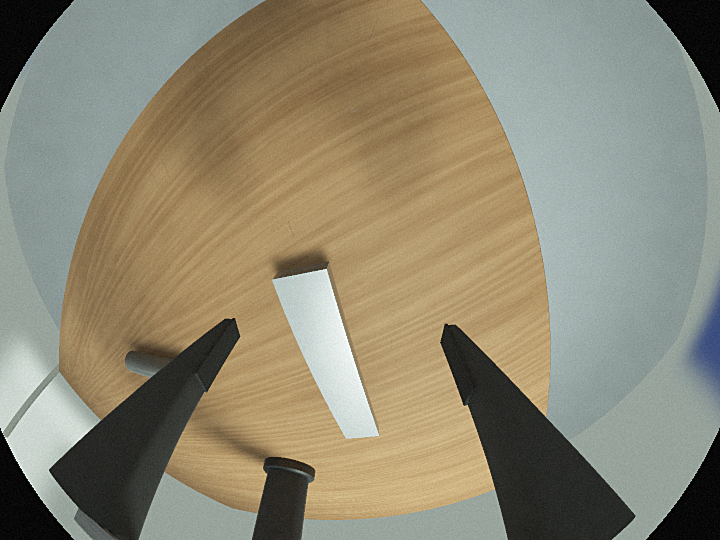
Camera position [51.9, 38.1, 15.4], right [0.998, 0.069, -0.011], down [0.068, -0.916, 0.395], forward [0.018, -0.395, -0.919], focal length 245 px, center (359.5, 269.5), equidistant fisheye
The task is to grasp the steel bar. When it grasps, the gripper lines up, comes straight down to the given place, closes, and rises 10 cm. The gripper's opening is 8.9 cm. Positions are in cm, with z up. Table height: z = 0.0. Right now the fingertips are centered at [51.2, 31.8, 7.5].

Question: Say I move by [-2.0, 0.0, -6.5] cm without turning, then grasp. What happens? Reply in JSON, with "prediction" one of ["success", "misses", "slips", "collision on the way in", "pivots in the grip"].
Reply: {"prediction": "slips"}

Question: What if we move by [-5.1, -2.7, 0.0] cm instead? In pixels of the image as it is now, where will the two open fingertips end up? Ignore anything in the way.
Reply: [174, 350] and [321, 372]

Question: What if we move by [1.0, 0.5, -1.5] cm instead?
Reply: [266, 302] and [455, 305]

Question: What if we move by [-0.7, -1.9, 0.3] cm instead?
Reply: [230, 359] and [418, 369]

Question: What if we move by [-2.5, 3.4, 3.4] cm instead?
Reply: [121, 289] and [415, 304]

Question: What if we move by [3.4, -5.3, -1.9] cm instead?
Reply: [320, 383] and [461, 379]

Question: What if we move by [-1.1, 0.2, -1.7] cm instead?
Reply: [232, 300] and [410, 306]

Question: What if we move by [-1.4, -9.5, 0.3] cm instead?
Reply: [251, 431] and [380, 443]

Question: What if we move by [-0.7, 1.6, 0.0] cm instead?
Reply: [218, 295] and [435, 300]
